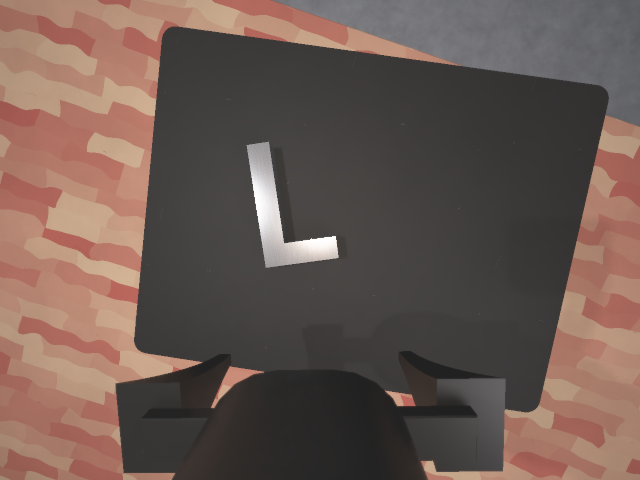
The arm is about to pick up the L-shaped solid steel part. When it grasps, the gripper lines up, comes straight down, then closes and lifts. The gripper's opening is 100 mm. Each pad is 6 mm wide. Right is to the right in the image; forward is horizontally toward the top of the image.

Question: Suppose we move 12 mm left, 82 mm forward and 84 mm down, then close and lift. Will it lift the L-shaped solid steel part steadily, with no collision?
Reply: Yes
